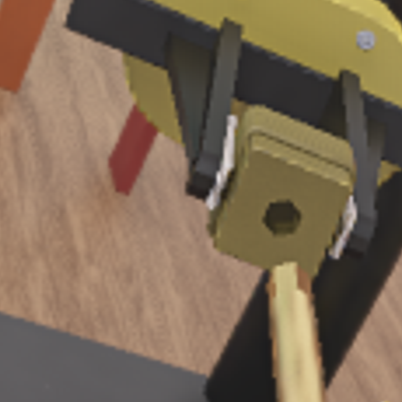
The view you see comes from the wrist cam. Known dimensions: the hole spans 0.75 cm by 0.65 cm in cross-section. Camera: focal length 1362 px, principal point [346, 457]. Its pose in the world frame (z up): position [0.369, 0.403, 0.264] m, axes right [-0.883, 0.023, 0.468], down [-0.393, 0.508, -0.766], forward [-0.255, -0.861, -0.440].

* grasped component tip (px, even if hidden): [288, 279]
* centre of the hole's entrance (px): [282, 218]
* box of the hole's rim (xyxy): [262, 200, 301, 236]
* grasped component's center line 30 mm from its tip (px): [299, 376]
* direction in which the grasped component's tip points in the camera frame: [-0.09, -0.58, 0.81]
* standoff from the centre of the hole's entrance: 29.6 mm
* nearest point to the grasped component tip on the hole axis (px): [284, 273]
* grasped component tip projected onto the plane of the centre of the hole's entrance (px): [285, 224]

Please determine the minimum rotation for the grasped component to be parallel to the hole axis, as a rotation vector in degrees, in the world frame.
[6, 0, -6]

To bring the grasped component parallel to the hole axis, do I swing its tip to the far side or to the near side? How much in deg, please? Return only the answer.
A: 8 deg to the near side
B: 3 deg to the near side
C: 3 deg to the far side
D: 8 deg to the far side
D

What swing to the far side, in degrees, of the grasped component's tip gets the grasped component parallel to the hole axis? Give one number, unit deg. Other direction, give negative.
8

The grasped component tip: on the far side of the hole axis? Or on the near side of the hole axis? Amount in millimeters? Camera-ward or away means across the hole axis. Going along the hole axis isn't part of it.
far side, 1.1 mm

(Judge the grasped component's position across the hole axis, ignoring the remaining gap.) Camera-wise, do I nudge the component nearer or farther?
nearer

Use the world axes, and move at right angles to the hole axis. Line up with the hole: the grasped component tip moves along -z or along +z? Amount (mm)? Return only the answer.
+z, 0.7 mm

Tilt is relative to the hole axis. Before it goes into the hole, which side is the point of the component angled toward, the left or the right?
It's angled toward the left.

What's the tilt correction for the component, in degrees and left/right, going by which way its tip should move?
2° right

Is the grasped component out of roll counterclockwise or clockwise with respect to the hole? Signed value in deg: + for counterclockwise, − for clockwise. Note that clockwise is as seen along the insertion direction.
6
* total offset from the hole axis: 1.3 mm
